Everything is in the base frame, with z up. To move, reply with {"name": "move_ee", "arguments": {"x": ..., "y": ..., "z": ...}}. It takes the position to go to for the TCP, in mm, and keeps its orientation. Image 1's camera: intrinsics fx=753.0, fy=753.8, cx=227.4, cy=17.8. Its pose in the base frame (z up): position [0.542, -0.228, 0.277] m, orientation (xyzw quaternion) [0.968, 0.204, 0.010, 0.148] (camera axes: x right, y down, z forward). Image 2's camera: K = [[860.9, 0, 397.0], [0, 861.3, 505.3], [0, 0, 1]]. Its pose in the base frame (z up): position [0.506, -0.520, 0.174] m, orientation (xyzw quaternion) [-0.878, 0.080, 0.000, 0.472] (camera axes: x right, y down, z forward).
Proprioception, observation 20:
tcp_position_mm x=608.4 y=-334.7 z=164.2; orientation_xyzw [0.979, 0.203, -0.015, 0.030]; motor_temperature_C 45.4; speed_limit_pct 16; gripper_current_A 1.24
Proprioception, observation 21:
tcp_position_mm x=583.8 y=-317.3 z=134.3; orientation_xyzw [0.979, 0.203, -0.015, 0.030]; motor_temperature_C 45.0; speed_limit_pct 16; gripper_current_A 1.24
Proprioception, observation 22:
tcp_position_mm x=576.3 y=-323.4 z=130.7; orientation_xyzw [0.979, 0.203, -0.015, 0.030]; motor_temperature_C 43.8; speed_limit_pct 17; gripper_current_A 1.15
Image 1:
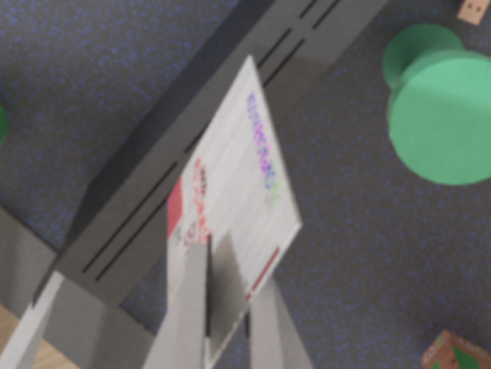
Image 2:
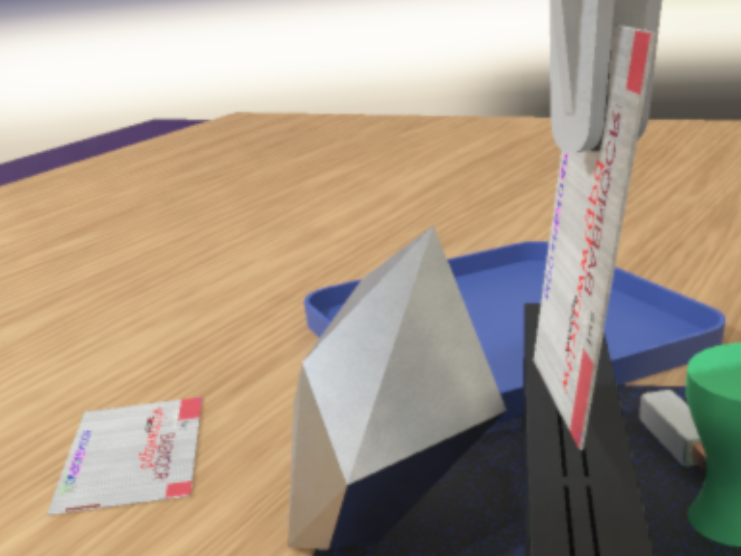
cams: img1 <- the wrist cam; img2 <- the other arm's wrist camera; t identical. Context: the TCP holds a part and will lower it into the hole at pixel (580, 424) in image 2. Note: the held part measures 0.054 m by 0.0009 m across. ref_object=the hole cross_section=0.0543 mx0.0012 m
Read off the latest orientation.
[0.979, 0.203, -0.015, 0.030]
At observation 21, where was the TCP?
x=583.8 y=-317.3 z=134.3
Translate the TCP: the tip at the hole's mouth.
{"name": "move_ee", "arguments": {"x": 586.0, "y": -315.4, "z": 118.0}}
